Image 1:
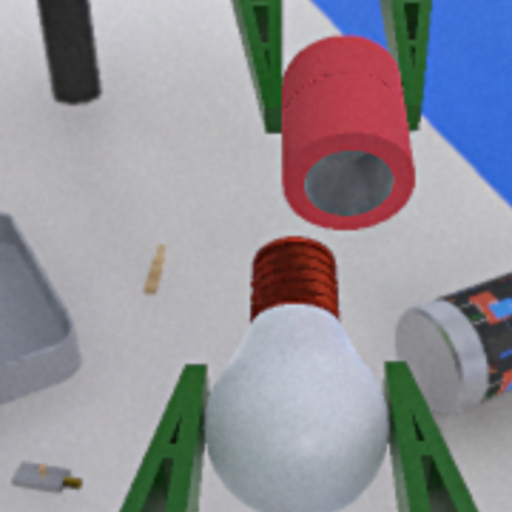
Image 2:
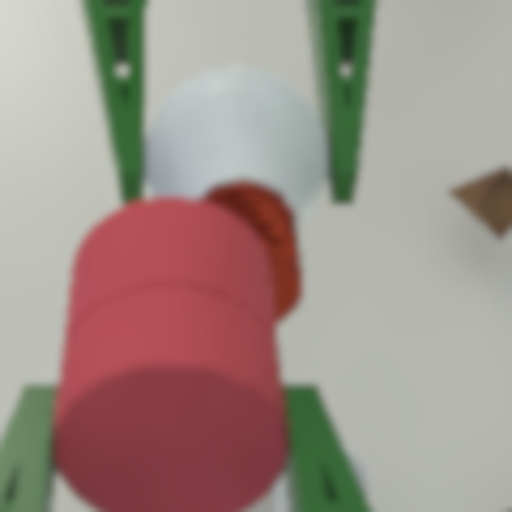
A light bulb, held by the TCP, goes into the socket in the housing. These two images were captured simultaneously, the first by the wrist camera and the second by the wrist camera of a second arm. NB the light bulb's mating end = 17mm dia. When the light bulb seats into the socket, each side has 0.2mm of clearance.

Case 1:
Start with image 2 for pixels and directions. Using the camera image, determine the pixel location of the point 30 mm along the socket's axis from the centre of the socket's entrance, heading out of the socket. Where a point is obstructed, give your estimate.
(170, 162)

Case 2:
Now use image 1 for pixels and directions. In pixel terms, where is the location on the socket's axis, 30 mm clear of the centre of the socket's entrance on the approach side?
(358, 305)

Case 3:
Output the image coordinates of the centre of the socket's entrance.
(348, 184)

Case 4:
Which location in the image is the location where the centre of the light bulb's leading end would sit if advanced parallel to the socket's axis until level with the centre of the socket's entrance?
(293, 221)

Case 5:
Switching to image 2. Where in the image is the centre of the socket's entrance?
(170, 280)

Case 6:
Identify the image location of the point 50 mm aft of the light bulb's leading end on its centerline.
(232, 120)

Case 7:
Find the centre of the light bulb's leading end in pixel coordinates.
(246, 290)

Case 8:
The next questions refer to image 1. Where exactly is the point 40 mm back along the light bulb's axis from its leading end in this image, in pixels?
(296, 446)

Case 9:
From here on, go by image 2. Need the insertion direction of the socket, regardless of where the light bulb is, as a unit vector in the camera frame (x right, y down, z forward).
[0.00, 0.61, -0.79]

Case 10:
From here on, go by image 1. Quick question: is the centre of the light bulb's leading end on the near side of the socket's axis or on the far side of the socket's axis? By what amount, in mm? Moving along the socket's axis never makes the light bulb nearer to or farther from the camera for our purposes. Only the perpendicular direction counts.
Far side, 9.6 mm

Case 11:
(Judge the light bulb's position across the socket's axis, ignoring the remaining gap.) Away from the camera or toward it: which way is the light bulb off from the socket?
away

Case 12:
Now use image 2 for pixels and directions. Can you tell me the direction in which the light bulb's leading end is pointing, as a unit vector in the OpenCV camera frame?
[0.00, 0.61, -0.79]

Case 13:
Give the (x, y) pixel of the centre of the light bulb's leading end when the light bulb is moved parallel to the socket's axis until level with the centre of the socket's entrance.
(251, 340)

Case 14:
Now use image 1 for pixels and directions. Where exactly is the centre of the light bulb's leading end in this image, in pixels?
(294, 262)
